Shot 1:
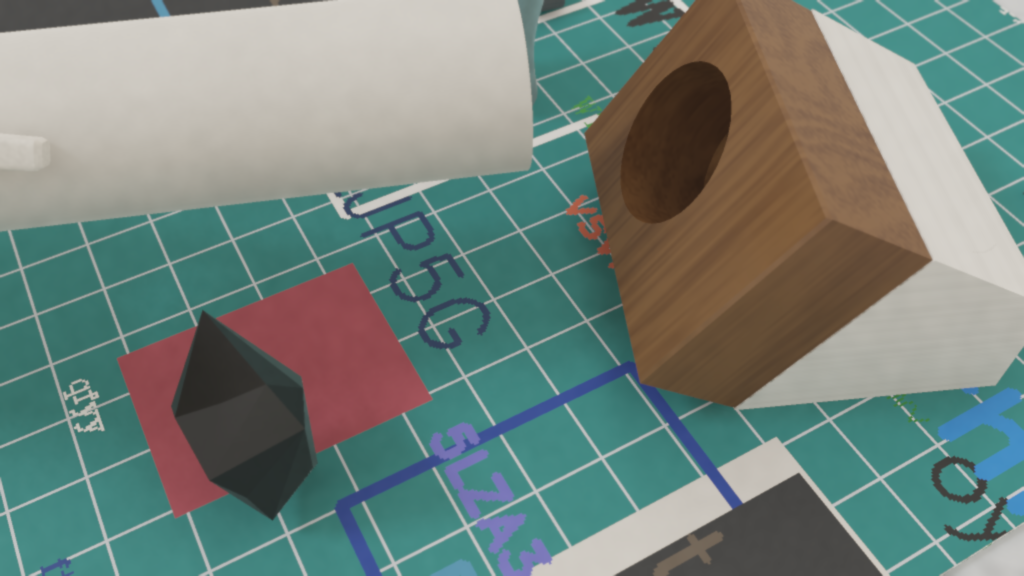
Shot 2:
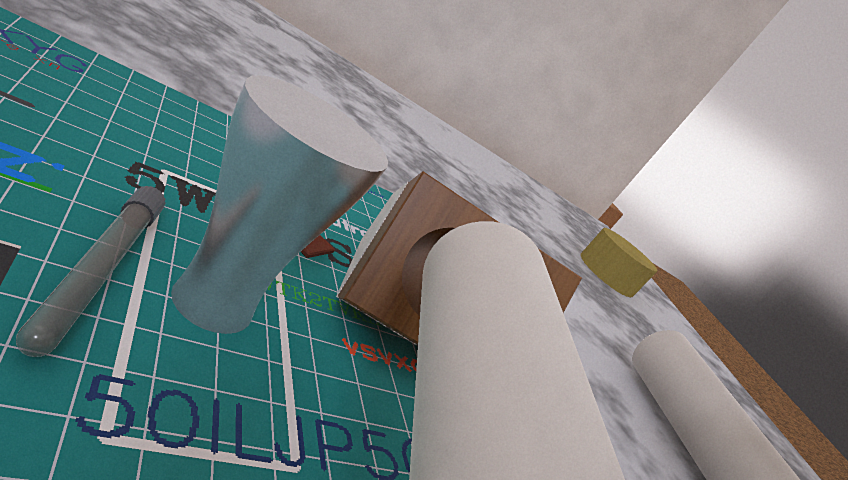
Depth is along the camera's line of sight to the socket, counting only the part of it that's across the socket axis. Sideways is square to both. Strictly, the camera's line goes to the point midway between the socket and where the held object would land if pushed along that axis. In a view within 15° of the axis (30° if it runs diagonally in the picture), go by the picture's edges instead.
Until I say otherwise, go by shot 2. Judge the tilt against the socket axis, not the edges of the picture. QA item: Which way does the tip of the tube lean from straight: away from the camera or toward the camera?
The tip leans 15.1° away from the camera.
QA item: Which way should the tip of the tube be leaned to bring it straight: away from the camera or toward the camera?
The tip should be leaned 15.1° toward the camera.
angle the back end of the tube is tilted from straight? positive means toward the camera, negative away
+15.1°
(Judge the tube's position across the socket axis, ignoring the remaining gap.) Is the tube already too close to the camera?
Yes
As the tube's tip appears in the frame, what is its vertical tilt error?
Tip tilted up
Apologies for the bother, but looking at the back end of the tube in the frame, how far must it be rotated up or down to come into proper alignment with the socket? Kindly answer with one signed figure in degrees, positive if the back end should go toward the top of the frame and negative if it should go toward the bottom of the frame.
+28.2°
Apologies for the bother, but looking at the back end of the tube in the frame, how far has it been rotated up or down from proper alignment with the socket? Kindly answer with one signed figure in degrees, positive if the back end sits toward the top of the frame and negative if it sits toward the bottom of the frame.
-28.2°
